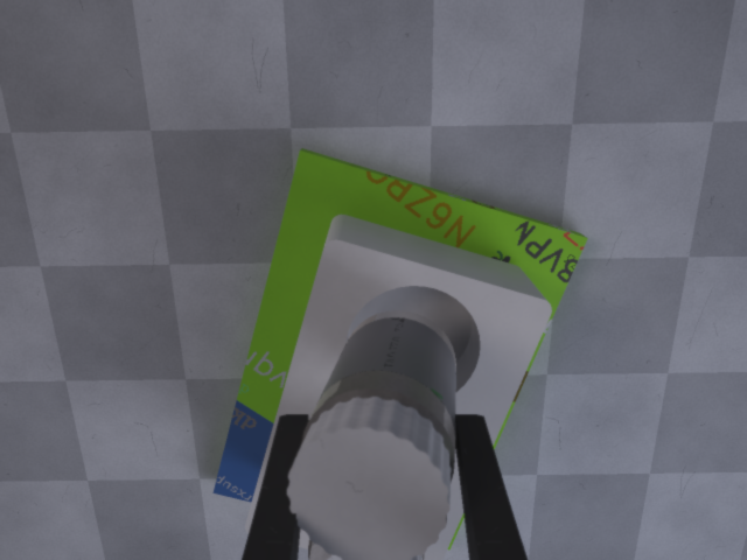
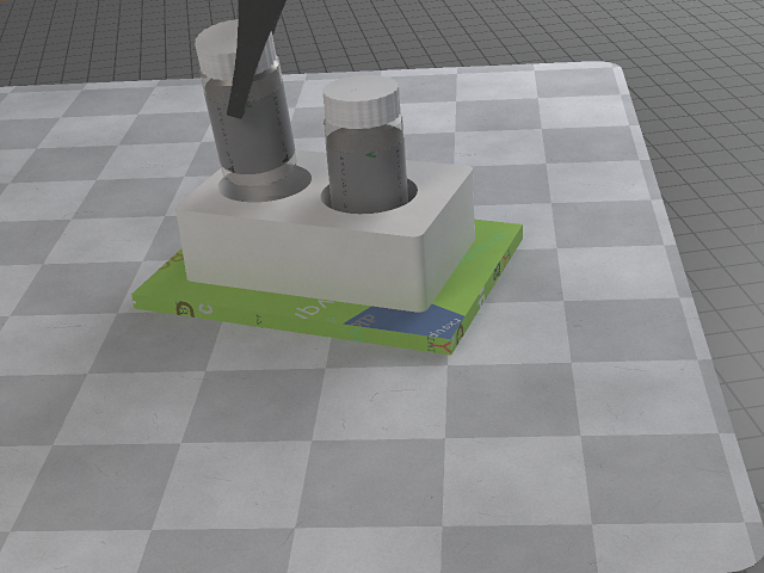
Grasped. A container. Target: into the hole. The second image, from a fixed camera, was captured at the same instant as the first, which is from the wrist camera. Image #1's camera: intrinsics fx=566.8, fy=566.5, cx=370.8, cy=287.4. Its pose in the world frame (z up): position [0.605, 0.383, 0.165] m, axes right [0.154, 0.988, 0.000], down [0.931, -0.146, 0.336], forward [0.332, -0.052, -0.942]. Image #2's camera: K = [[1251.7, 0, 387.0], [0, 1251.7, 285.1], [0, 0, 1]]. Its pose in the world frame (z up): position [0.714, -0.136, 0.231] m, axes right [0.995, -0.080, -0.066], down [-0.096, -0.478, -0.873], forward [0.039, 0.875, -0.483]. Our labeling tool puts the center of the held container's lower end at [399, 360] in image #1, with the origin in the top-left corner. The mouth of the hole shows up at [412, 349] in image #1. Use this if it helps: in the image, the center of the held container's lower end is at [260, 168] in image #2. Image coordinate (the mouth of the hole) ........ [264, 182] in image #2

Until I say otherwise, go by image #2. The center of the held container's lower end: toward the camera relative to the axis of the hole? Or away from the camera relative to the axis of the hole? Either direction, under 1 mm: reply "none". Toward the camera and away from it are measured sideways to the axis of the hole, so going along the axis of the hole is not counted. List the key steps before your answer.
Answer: Image #2: leading end at [260, 168], hole at [264, 182]
Image #1: leading end at [399, 360], hole at [412, 349]
Let g be the gap along the axis, d the offset away from image #2's camera, and s the offset to the right in image #2
s ≈ -1.2 mm
In image #2 it looks 6.0 mm out along the axis: 0.92 g + 0.4 d = 6.0
In image #1 it looks -4.5 mm across the axis (right is positive): 1.0 d + 0.04 s = -4.5
Solving: g = 8.5 mm, d = -4.5 mm
=> Toward
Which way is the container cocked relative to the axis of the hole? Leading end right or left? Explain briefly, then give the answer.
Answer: Leading end at [260, 168]
50 mm back along its center line: [239, 68]
If it were straight, that would be at [246, 60]
The difference has a component of 8.0 px left
At about 2.38 px/mm, that's 8.0 / 2.38 = 3.4 mm
Its tail end leans asin(3.4 / 50) = 4° that way, so its leading end points right
=> Right
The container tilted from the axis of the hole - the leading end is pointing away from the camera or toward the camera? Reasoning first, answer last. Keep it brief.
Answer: If it were straight, the container would be seen about 67° from end-on
It's seen about 59° from end-on
Its tail end leans 67 - 59 = 8° toward the camera, so its leading end points away from the camera
=> Away
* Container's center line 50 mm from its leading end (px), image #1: [377, 456]
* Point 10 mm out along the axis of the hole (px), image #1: [415, 363]
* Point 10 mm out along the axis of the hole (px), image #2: [262, 161]
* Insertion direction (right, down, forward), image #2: [0.07, 0.87, 0.48]
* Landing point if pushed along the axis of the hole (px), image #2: [262, 186]
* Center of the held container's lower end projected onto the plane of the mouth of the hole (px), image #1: [398, 348]
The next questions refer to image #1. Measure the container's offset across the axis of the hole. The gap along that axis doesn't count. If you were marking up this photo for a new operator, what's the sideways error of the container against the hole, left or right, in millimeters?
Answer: Left, 4.5 mm
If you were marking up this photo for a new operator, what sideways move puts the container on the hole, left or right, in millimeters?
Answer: Right, 4.5 mm
